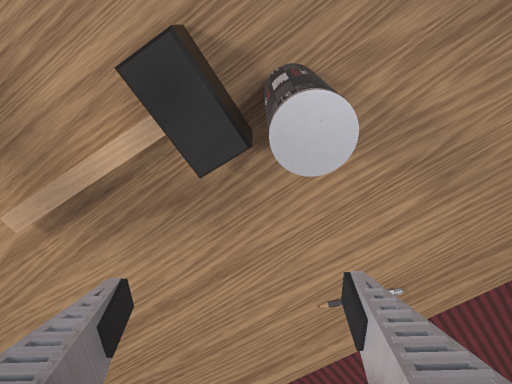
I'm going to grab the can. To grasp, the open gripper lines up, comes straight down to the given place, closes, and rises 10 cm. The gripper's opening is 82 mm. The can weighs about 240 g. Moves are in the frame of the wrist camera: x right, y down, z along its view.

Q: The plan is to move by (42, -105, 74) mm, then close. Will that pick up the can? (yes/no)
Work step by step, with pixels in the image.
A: Open fingertips: (244, 83) and (381, 78)
Their height above the table: 116 mm
Way in: clear.
The fingers overlap it by 18 mm from their tips.
They meet a corner or a slope.
That's too steep for friction to hold.
Answer: no
